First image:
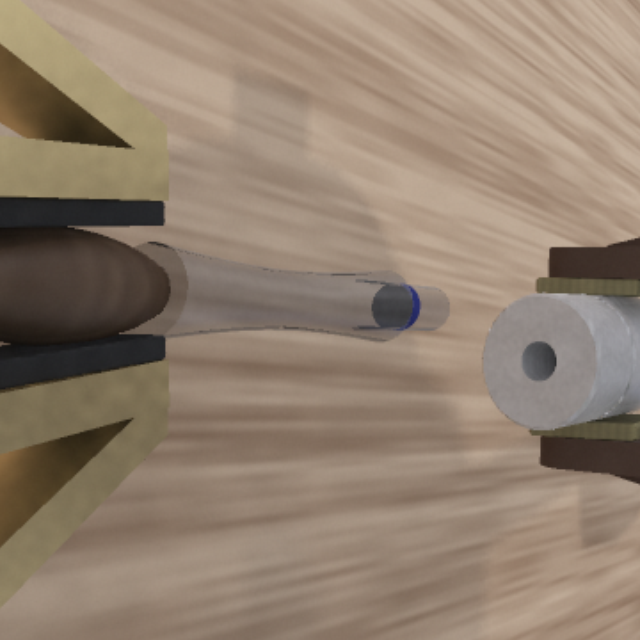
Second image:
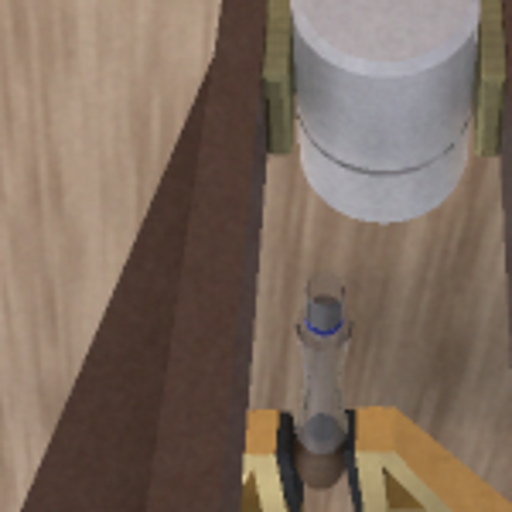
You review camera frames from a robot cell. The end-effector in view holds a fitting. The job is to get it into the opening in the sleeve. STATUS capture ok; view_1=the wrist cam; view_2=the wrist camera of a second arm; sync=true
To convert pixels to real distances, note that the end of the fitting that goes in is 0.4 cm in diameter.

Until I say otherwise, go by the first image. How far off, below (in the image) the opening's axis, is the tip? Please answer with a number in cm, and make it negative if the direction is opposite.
-0.6
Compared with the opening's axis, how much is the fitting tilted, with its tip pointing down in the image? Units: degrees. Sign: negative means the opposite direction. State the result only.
2
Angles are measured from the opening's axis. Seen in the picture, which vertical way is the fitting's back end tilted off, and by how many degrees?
Up, 2°
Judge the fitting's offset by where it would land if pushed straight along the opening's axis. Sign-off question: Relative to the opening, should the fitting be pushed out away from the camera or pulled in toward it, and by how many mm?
Out away from the camera, 3 mm
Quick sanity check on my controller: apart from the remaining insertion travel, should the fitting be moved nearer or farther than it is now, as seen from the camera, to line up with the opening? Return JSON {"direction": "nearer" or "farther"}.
{"direction": "farther"}
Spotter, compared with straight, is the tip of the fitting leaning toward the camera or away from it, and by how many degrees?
Away from the camera, 4°
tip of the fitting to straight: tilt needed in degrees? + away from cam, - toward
-4°
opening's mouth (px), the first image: (538, 361)
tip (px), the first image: (431, 309)
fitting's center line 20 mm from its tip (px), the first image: (271, 299)
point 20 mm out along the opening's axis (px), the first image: (427, 371)
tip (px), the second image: (325, 288)
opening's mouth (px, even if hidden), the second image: (383, 148)
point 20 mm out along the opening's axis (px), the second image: (382, 253)
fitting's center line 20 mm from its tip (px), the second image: (322, 383)
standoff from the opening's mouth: 2.3 cm
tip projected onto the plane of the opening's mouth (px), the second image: (319, 170)
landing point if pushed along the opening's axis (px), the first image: (559, 310)
